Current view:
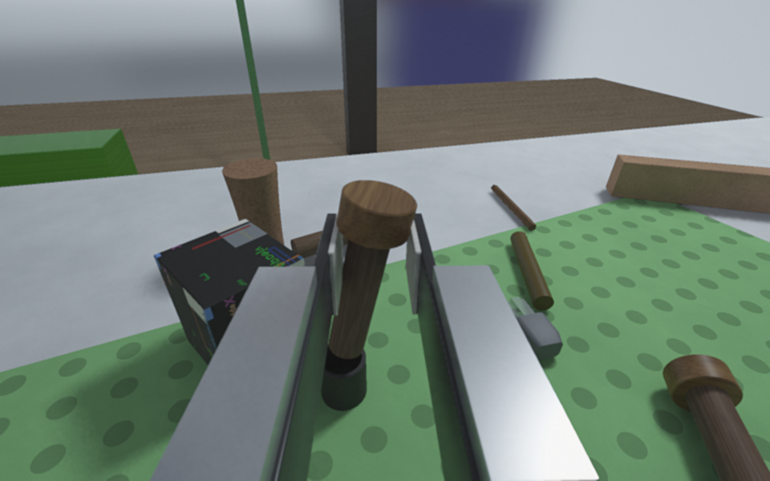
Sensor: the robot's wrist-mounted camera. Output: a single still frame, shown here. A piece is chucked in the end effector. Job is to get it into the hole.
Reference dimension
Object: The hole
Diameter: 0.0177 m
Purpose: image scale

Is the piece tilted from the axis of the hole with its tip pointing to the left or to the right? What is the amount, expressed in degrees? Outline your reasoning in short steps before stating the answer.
Tip at (346, 344)
50 mm back along its center line: (369, 243)
If it were straight, that would be at (339, 243)
The difference has a component of 29.9 px to the right
At about 2.95 px/mm, that's 29.9 / 2.95 = 10.1 mm
Its upper end leans asin(10.1 / 50) = 12° that way, so its tip points to the left
Answer: 12 degrees left
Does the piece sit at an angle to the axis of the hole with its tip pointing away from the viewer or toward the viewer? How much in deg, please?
0 degrees
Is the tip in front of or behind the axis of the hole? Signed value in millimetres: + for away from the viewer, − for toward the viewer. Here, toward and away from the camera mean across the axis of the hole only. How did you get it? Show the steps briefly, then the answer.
Tip at (346, 344), hole at (341, 357)
Gap along the axis ≈ 10.9 mm
Pushed straight in, it lands at (347, 361)
Its miss has a component of 5.3 px toward the viewer
Scale that way ≈ 1.89 px/mm
Offset = 5.3 / 1.89 = 2.8 mm
Answer: -2.8
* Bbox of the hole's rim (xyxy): [321, 341, 362, 374]
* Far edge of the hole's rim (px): (340, 341)
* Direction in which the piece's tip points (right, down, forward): [-0.21, 0.84, 0.51]
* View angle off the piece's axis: 43 degrees
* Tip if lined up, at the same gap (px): (340, 339)
